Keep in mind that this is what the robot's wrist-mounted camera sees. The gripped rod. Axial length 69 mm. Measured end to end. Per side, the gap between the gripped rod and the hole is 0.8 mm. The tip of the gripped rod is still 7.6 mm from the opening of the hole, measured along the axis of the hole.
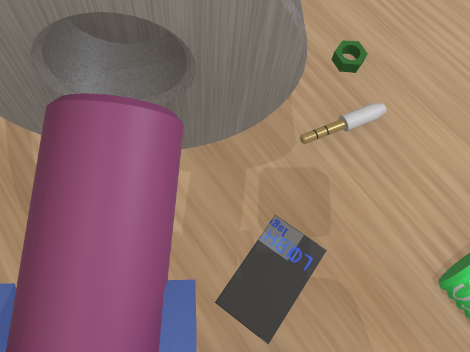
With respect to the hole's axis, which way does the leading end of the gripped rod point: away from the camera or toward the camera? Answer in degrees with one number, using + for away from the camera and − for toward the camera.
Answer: -18.3
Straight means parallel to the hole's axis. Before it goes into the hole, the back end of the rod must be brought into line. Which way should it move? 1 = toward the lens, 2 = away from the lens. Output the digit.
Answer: 1
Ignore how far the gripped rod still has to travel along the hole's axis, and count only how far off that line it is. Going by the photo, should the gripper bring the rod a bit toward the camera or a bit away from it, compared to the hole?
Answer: A bit toward the camera, 6 mm.
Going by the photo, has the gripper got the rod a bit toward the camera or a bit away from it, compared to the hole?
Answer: A bit away from the camera, 6 mm.
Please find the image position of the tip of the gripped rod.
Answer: (117, 110)
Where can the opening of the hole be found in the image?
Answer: (115, 69)
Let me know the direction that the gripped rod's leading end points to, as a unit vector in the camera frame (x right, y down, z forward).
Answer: [0.09, -0.98, 0.18]
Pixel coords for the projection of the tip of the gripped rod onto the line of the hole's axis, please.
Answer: (113, 97)
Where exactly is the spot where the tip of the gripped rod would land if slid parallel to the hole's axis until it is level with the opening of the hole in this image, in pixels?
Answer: (120, 83)
